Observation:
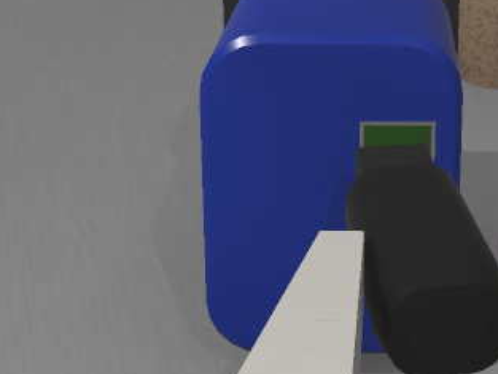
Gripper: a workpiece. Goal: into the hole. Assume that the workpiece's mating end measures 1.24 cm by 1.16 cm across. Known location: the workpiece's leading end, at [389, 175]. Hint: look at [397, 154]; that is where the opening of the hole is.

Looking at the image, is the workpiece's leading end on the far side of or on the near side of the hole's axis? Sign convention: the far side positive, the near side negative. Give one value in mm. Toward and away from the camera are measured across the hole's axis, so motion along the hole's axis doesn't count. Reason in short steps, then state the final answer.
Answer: Tip at [389, 175], hole at [397, 154]
Gap along the axis ≈ 7.2 mm
Pushed straight in, it lands at [389, 157]
Its miss has a component of 2.5 px to the far side
Scale that way ≈ 4.91 px/mm
Offset = 2.5 / 4.91 = 0.5 mm
Answer: 0.5

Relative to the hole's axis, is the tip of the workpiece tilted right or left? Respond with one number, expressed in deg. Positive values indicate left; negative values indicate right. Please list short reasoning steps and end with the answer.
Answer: Tip at [389, 175]
30 mm back along its center line: [422, 258]
If it were straight, that would be at [389, 269]
The difference has a component of 32.4 px right
At about 6.64 px/mm, that's 32.4 / 6.64 = 4.9 mm
Its back end leans asin(4.9 / 30) = 9° that way, so its tip points left
Answer: 9

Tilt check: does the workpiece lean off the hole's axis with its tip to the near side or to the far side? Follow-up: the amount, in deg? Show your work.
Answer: Tip at [389, 175]
30 mm back along its center line: [422, 258]
If it were straight, that would be at [389, 269]
The difference has a component of 8.5 px to the near side
At about 5.94 px/mm, that's 8.5 / 5.94 = 1.4 mm
Its back end leans asin(1.4 / 30) = 3° that way, so its tip points to the far side
Answer: 3° to the far side
